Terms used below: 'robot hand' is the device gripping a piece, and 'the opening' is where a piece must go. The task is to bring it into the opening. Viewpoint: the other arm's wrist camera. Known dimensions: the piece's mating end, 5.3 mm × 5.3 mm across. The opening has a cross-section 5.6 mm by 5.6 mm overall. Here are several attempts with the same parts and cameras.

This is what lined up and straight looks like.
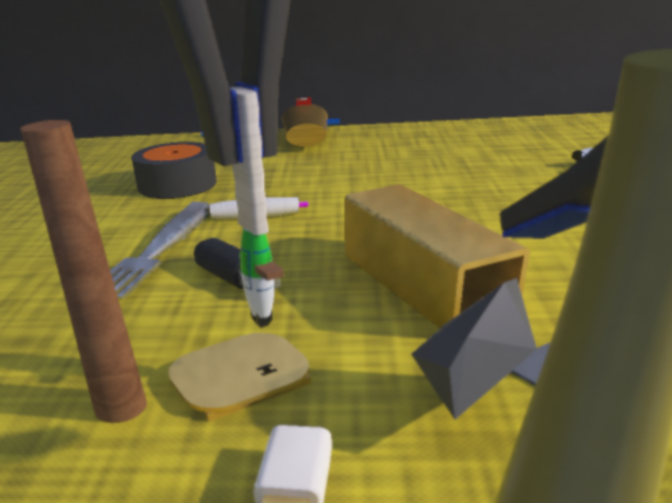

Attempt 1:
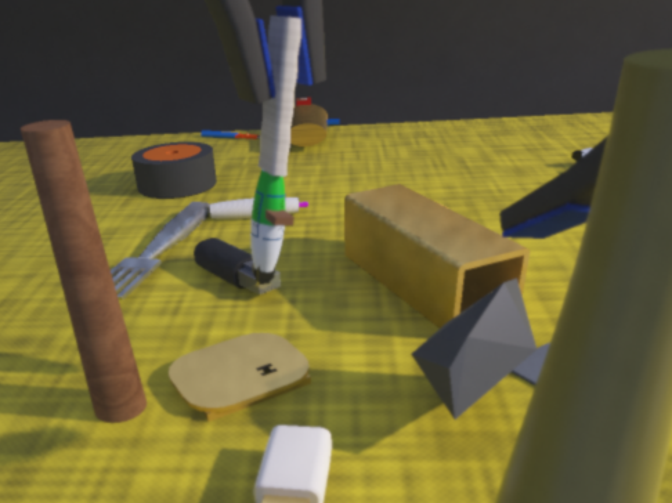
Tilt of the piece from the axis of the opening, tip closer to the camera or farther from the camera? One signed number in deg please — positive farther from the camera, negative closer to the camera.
-4

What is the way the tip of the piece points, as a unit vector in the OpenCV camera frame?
[-0.10, 0.86, 0.50]

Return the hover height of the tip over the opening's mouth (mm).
34 mm

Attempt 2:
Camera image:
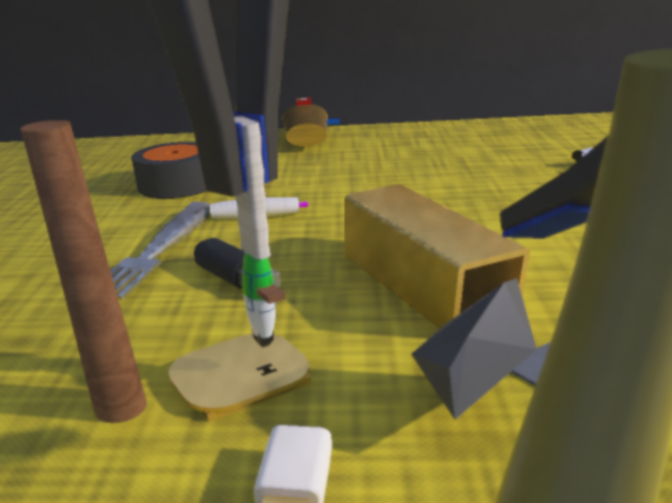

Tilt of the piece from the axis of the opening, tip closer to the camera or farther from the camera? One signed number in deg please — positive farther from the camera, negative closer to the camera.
0

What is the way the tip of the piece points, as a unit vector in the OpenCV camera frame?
[0.06, 0.81, 0.58]

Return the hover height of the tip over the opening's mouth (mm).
10 mm

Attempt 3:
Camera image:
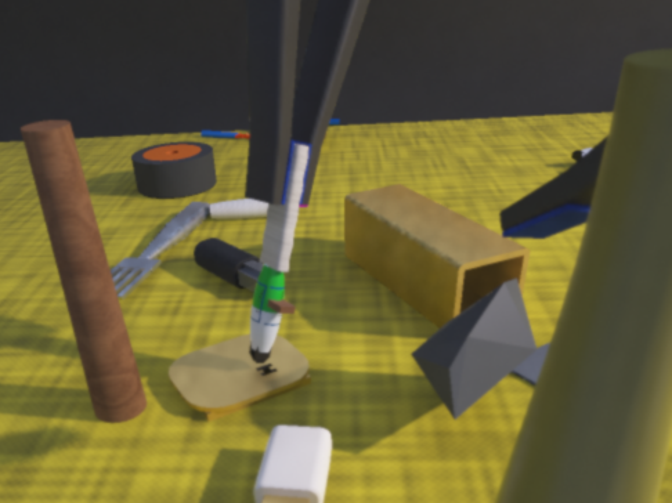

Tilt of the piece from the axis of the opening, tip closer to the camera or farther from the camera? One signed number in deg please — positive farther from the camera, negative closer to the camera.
-12

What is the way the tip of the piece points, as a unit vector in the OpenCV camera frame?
[-0.16, 0.91, 0.38]

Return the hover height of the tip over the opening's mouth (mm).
3 mm

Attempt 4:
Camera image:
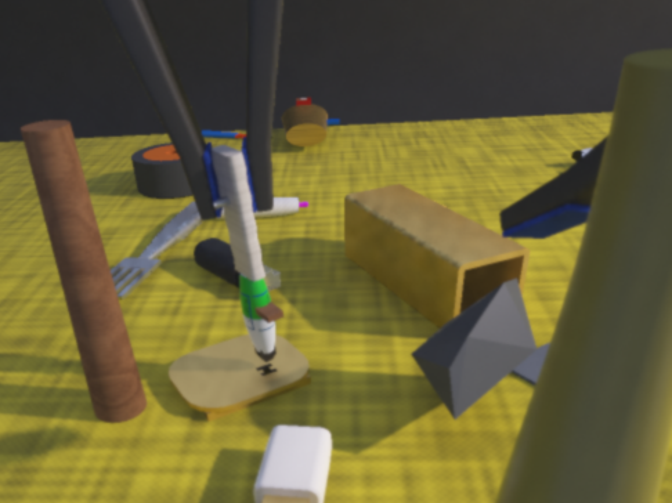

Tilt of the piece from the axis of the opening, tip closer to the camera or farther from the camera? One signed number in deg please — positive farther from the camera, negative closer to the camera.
2

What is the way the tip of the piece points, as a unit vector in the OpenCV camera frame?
[0.14, 0.78, 0.61]

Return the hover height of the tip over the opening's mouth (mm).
3 mm

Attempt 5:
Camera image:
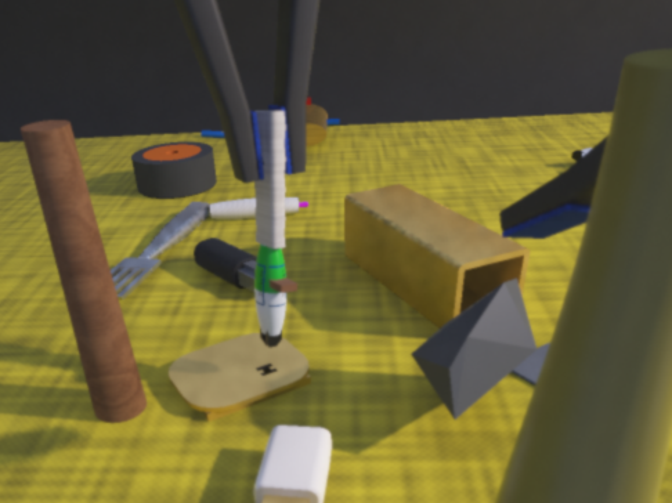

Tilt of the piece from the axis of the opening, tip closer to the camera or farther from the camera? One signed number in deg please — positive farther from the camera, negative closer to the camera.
-10

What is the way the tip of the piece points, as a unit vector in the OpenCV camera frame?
[0.00, 0.90, 0.43]

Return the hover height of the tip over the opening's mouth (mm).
11 mm

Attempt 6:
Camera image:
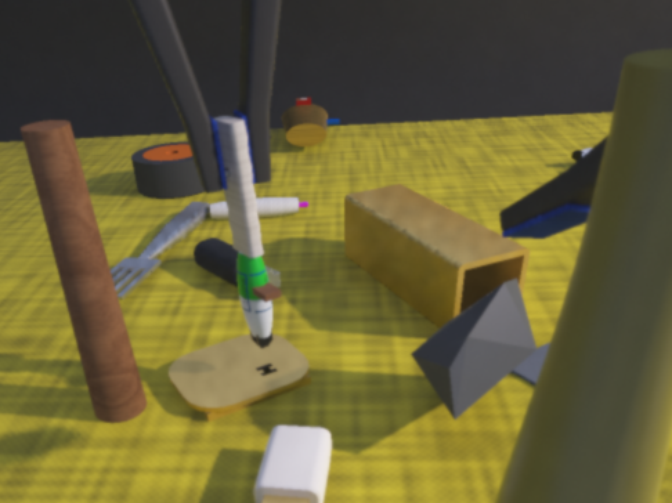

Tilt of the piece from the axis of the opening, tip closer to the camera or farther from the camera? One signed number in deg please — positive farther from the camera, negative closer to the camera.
-2

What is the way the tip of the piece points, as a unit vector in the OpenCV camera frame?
[0.11, 0.82, 0.56]

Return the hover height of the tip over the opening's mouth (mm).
11 mm

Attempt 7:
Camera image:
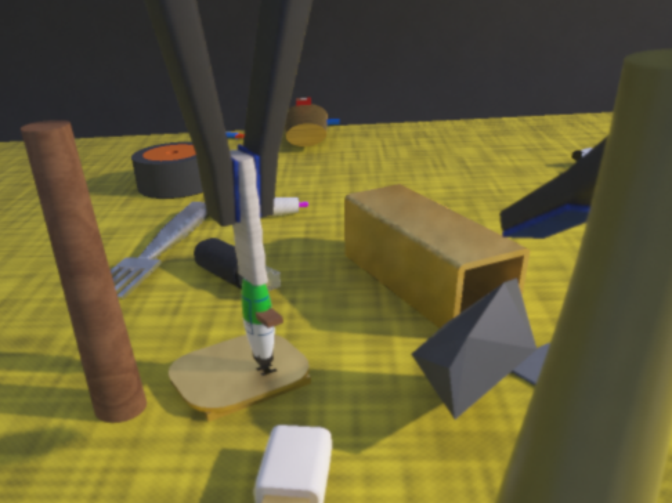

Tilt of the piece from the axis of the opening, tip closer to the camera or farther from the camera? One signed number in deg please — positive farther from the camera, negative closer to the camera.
1

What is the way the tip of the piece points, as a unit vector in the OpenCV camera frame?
[0.09, 0.80, 0.59]

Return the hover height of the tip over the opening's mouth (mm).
1 mm
